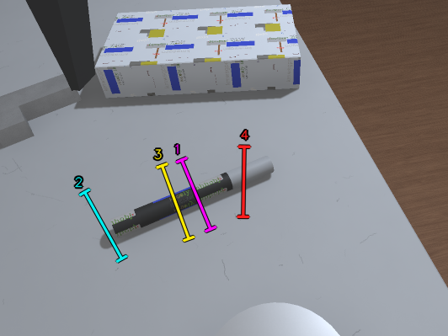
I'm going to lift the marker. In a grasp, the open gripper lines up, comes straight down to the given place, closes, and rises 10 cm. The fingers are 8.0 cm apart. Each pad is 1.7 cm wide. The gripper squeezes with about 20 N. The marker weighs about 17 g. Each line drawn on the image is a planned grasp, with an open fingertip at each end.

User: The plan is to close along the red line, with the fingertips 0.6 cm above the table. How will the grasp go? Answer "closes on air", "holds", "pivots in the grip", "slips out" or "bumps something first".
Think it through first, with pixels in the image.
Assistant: Open fingertips: (244, 146) and (243, 216)
Way in: clear.
The fingers overlap it by 1.0 cm from their tips.
Width at the pads: 2.5 cm
Once gripped, the pads press on it head-on.
Weight: about 17 g
Center of mass: (197, 194), 4.4 cm horizontally from the middle of where it's gripped
The pads can hold that.
Answer: holds
